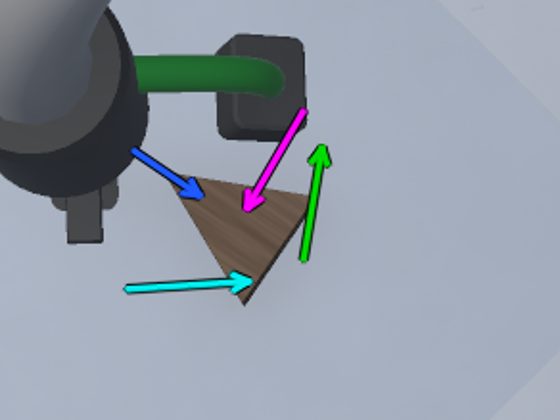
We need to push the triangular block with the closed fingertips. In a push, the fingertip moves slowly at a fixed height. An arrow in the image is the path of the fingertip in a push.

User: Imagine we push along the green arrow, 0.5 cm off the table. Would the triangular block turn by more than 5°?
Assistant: Yes
